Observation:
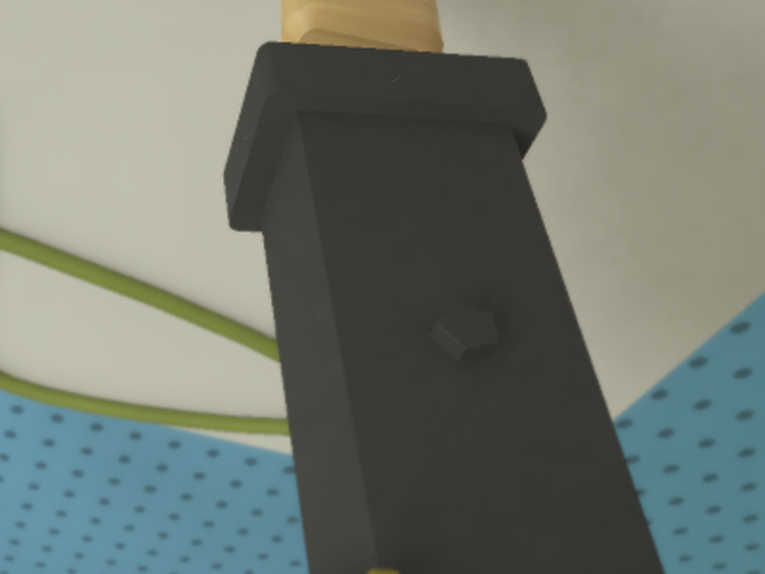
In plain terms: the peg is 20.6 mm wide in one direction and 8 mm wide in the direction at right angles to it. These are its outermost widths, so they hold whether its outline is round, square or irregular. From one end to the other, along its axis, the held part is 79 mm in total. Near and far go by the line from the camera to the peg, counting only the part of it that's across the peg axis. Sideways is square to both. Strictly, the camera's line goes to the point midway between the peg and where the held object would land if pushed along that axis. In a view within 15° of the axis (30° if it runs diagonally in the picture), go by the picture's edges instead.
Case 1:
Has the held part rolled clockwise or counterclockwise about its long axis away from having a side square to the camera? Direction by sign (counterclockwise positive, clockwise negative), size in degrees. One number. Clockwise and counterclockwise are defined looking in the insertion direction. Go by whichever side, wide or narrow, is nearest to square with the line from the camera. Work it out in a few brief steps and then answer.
Across its leading end, its midline runs from (238, 114) to (492, 131)
Square to the camera, that would run from (240, 173) to (507, 66)
So it's rolled about 31° clockwise
Answer: -31
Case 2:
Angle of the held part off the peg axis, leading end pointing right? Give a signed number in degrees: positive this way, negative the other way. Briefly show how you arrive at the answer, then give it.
Leading end at (366, 122)
50 mm back along its center line: (445, 463)
If it were straight, that would be at (394, 454)
The difference has a component of 50.3 px right
At about 11.64 px/mm, that's 50.3 / 11.64 = 4.3 mm
Its tail end leans asin(4.3 / 50) = 5° that way, so its leading end points left
Answer: -5
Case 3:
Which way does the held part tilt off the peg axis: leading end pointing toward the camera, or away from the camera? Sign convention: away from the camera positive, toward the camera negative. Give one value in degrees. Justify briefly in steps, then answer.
Leading end at (366, 122)
50 mm back along its center line: (445, 463)
If it were straight, that would be at (394, 454)
The difference has a component of 17.4 px away from the camera
At about 6.48 px/mm, that's 17.4 / 6.48 = 2.7 mm
Its tail end leans asin(2.7 / 50) = 3° that way, so its leading end points toward the camera
Answer: -3
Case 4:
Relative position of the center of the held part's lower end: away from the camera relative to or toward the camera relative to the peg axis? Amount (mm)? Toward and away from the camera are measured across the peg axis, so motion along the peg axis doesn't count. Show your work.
Leading end at (366, 122), peg at (362, 55)
Gap along the axis ≈ 13.1 mm
Pushed straight on, it lands at (360, 58)
Its miss has a component of 3.4 px away from the camera
Scale that way ≈ 7.51 px/mm
Offset = 3.4 / 7.51 = 0.5 mm
Answer: Away, 0.5 mm
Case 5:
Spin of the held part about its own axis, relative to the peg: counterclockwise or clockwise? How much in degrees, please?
Counterclockwise, 5 degrees
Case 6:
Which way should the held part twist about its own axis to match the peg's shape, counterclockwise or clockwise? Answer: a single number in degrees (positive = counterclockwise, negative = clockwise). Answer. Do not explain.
-5
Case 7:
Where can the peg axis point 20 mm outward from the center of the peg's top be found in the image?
(371, 155)
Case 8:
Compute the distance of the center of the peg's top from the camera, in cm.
14.2 cm
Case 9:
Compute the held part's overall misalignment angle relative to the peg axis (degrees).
6 degrees
